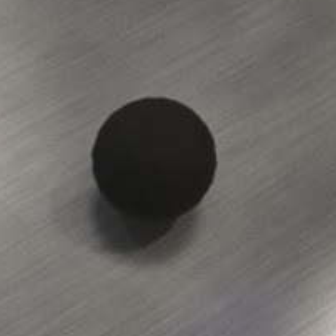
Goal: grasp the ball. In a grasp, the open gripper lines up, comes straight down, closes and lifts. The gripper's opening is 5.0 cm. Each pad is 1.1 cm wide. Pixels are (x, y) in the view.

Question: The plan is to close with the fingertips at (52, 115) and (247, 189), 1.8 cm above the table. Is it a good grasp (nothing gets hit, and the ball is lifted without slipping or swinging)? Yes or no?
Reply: Yes
